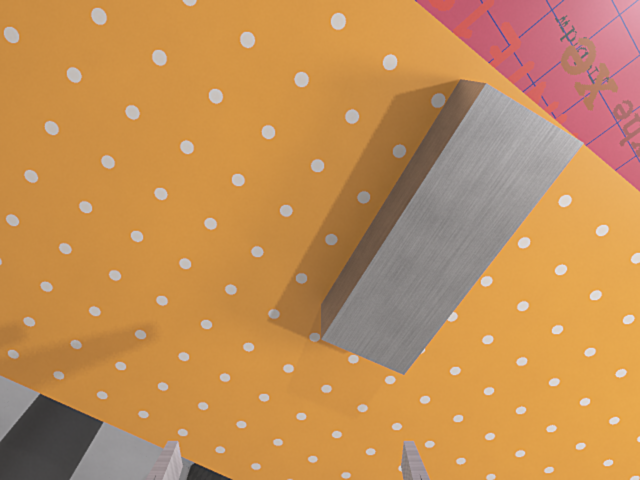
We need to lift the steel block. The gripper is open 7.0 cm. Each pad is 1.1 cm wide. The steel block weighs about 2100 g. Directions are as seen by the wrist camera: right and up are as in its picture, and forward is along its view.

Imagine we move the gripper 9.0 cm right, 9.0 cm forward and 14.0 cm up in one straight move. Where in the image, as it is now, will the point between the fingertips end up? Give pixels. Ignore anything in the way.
[473, 102]

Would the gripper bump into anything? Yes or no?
Yes

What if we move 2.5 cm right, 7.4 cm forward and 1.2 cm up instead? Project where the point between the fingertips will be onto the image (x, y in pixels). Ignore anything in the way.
[353, 352]

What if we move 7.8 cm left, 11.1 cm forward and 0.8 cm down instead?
[171, 370]

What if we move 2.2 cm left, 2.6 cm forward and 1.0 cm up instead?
[238, 390]

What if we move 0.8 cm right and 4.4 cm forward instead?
[317, 399]

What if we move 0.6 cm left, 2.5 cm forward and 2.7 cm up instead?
[280, 347]

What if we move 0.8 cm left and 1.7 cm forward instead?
[273, 429]
